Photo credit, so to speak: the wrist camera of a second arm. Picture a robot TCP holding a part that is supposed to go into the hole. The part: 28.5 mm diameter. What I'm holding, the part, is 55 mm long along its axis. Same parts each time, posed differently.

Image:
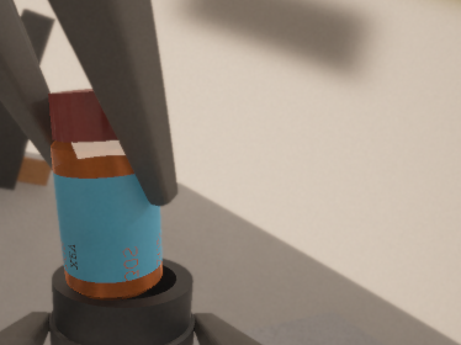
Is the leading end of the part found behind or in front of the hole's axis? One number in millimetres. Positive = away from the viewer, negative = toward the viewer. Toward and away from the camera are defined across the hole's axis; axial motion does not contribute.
-6
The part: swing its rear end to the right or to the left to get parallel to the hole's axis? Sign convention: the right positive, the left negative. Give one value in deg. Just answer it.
4
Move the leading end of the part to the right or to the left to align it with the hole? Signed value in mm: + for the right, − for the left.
2
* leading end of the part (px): [114, 279]
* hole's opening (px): [122, 276]

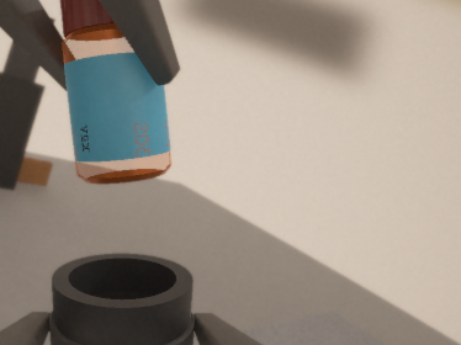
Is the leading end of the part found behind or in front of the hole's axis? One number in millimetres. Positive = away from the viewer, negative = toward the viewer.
3
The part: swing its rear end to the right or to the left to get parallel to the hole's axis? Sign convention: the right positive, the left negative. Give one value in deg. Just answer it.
6
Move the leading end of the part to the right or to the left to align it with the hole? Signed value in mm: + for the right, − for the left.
-1
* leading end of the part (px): [125, 175]
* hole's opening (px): [122, 276]

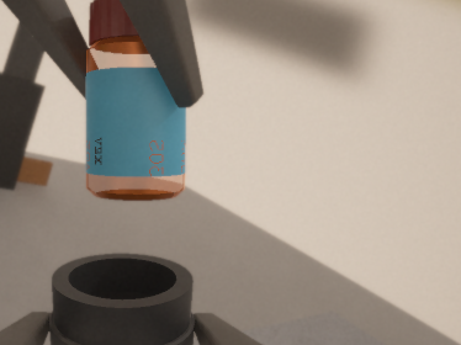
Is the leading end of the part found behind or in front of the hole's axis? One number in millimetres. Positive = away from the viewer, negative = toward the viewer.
-2
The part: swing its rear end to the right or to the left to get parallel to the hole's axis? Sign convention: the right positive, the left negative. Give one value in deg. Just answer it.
0
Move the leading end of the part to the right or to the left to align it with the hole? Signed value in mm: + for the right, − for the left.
-4
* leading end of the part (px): [135, 194]
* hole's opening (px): [122, 276]

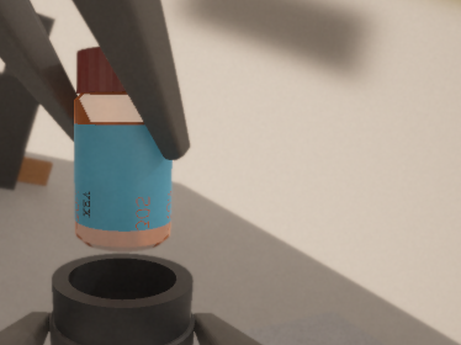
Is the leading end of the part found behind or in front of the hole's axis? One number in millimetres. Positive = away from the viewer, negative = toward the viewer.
0
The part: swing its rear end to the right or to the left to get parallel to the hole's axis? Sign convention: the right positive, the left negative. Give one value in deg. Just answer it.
0
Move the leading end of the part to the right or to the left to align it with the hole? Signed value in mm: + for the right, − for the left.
0
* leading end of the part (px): [122, 238]
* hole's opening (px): [122, 276]

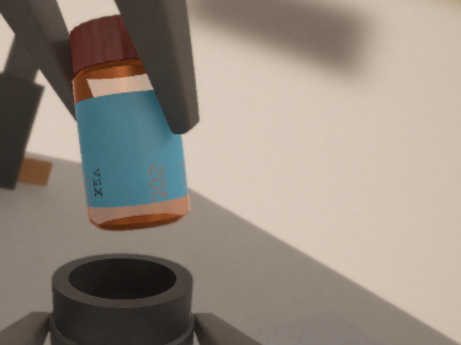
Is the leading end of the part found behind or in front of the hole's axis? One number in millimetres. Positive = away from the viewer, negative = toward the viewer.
-7
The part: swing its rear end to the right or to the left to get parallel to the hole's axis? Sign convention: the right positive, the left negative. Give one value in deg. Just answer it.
7
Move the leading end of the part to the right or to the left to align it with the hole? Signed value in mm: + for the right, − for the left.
-5
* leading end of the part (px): [140, 221]
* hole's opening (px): [122, 276]

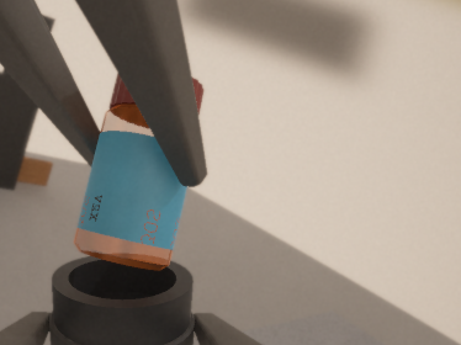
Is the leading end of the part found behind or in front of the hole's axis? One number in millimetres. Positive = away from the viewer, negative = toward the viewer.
-7
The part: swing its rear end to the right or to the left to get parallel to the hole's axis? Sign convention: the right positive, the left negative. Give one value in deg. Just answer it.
-13
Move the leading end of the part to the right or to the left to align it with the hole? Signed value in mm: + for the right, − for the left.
1
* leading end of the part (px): [119, 260]
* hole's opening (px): [122, 276]

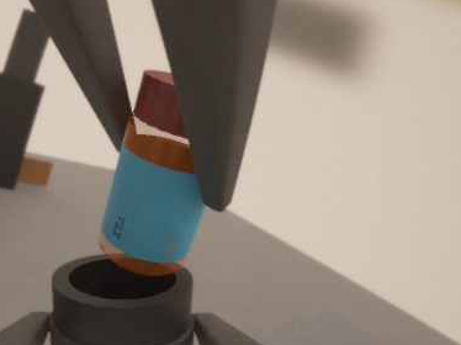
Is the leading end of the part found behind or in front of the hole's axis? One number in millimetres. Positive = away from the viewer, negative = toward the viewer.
5
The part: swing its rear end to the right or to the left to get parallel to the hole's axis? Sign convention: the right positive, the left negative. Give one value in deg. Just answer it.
-14
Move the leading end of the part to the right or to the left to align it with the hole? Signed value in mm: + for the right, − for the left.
-6
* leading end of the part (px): [140, 252]
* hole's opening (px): [122, 276]

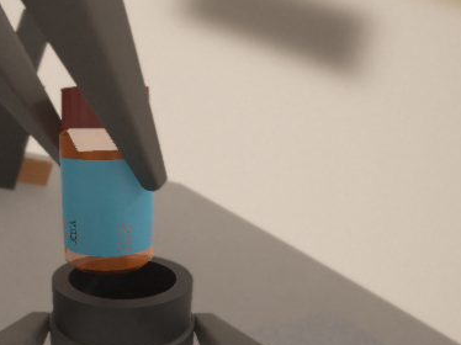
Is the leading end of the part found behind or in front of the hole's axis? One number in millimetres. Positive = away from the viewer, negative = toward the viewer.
8
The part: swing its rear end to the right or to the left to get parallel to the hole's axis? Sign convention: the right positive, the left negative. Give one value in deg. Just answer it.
1
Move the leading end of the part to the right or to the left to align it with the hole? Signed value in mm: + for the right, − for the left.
4
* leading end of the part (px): [108, 260]
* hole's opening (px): [122, 276]
